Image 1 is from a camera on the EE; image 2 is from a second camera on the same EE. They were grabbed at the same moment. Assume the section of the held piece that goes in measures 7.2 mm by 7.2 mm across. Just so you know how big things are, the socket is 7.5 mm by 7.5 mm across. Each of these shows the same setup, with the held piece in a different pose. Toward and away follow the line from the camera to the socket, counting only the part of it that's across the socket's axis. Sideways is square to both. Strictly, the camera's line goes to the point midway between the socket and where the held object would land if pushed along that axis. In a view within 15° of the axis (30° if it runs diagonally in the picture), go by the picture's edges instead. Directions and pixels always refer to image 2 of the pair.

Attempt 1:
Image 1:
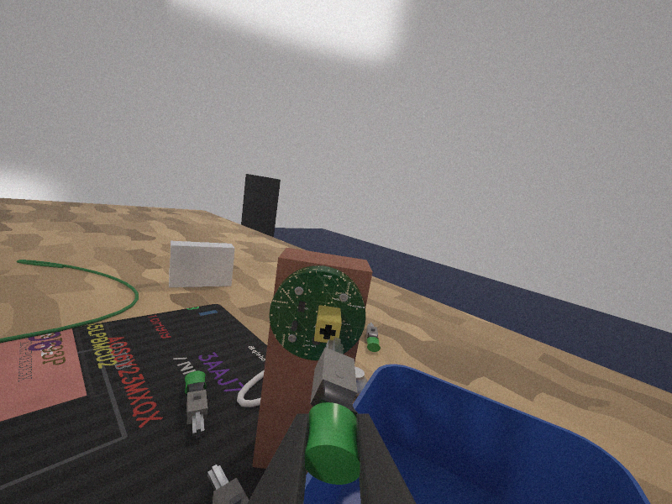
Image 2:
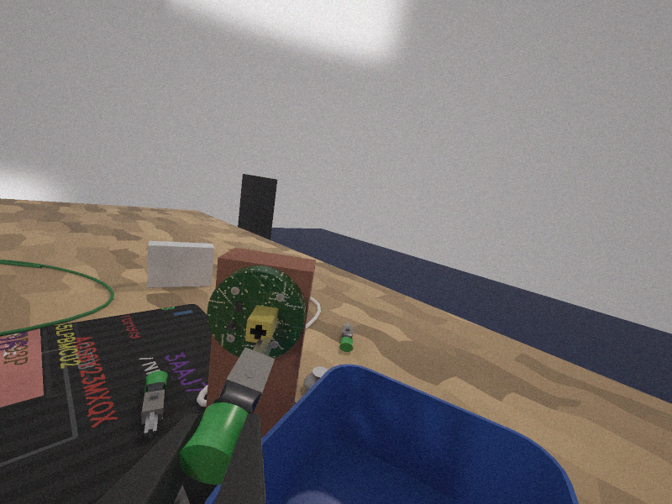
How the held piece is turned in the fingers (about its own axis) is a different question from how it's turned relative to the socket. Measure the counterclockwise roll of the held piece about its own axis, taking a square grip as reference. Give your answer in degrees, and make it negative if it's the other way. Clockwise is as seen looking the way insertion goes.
-23.7
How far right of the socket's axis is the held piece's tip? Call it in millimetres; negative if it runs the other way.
5
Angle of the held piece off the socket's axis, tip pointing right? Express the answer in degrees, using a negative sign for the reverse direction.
0.9
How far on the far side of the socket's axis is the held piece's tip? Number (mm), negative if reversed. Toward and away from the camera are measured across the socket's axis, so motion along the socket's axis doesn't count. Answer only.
3
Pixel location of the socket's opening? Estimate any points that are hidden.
[258, 332]

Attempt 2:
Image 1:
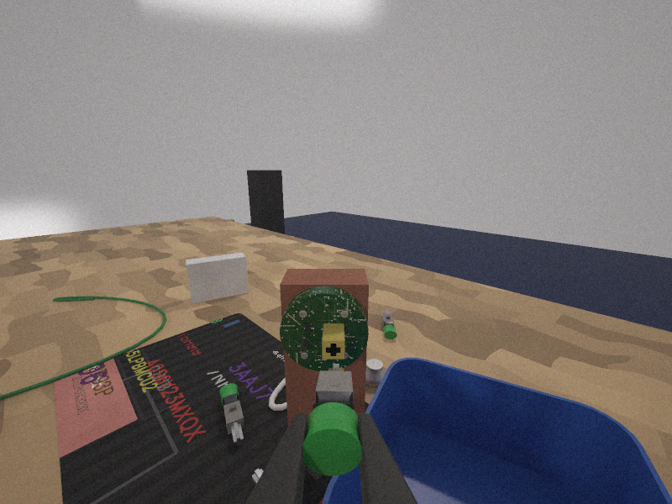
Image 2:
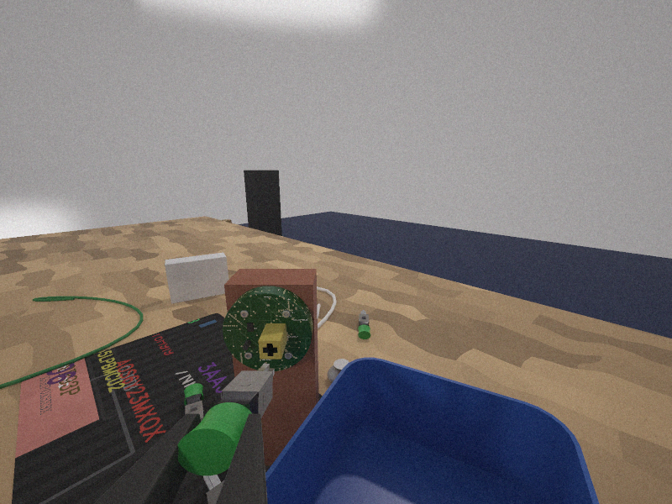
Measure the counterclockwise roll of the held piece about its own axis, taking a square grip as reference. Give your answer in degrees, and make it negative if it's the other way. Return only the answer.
-0.2
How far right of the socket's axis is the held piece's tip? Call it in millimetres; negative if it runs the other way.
2
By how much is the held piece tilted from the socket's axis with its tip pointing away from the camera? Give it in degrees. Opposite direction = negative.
18.2
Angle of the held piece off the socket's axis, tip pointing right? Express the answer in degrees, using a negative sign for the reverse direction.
7.7
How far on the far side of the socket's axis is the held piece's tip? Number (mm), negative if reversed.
1
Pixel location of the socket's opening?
[270, 350]

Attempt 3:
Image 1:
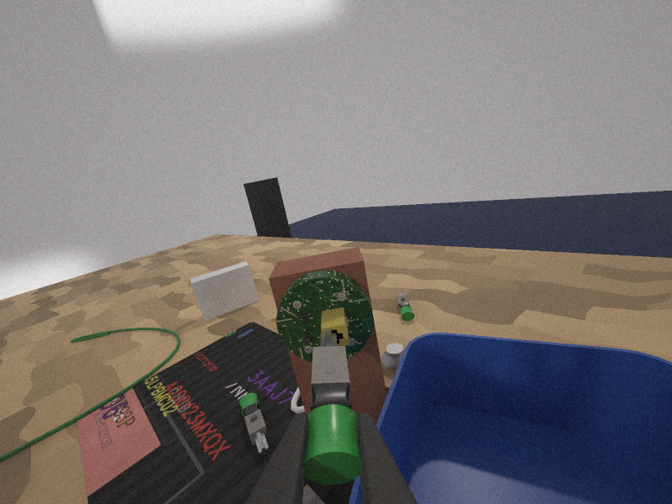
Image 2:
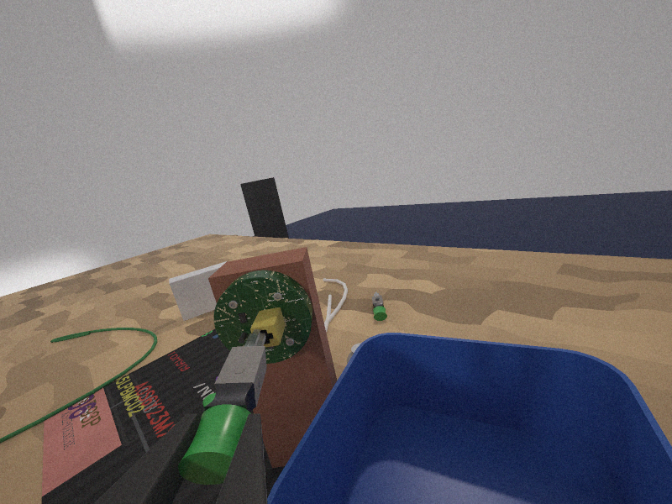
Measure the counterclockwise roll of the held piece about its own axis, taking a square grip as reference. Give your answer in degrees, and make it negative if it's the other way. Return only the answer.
0.0
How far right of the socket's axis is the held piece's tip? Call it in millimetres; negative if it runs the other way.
-3
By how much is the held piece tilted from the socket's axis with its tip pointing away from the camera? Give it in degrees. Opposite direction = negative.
-0.1
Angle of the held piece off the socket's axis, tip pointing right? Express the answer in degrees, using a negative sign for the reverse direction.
-2.1
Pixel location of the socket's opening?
[265, 337]

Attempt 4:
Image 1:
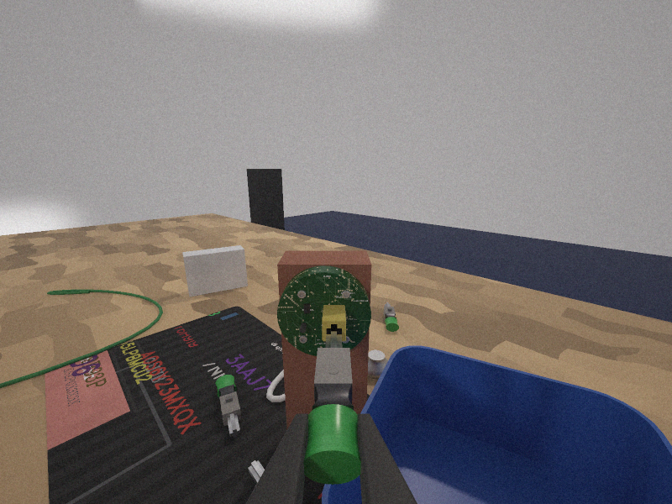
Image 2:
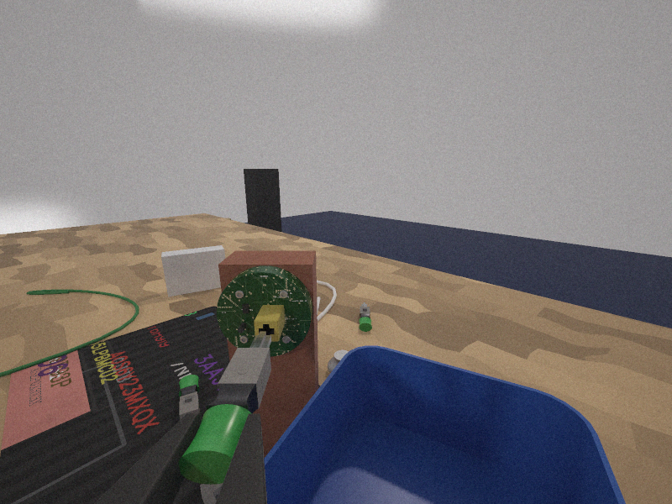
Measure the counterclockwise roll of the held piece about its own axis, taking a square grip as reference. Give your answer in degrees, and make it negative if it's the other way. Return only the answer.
0.0
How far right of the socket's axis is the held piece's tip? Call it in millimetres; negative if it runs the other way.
0
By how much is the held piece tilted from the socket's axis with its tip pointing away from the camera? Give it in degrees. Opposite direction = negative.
0.0
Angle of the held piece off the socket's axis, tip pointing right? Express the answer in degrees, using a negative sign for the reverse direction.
0.0
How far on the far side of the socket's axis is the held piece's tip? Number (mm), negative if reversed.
0
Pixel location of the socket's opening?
[266, 331]

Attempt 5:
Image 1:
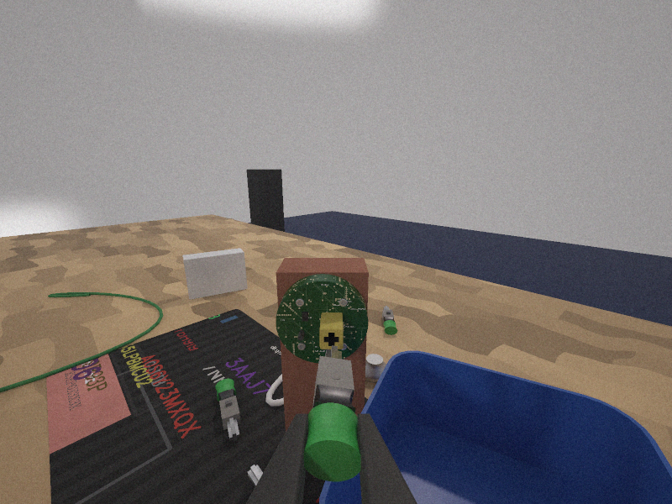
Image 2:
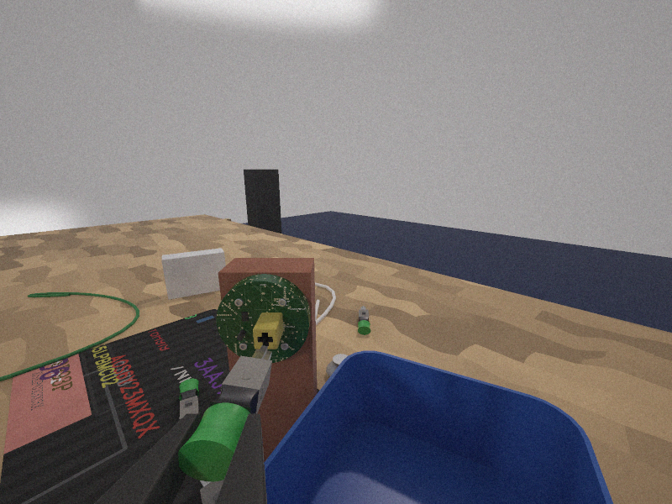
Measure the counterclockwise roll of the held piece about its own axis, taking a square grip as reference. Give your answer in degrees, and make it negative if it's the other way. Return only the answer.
-9.4
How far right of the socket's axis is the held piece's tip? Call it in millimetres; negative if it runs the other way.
2
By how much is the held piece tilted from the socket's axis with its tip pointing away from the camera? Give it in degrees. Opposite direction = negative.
8.6
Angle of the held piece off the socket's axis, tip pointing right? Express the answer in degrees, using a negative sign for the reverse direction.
3.3
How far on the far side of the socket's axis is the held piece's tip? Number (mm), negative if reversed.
2
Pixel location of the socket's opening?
[265, 339]
